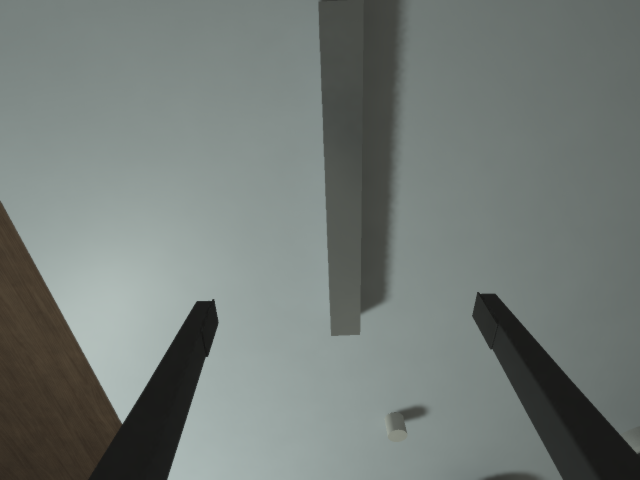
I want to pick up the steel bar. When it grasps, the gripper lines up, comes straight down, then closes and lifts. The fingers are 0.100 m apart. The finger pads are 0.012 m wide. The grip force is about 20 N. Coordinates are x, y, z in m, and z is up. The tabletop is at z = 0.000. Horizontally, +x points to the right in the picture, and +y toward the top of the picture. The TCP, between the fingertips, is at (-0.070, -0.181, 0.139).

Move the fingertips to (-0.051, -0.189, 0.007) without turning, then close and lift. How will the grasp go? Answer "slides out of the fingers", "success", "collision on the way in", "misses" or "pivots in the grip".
success

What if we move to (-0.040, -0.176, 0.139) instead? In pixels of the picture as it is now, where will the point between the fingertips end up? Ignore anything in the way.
(425, 296)

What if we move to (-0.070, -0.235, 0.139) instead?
(341, 400)

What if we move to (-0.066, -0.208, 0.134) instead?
(352, 348)

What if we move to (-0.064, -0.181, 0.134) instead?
(359, 298)

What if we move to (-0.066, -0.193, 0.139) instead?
(354, 330)

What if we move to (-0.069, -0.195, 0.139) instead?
(346, 335)

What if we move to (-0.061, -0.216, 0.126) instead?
(361, 348)

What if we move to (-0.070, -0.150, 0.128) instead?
(346, 222)
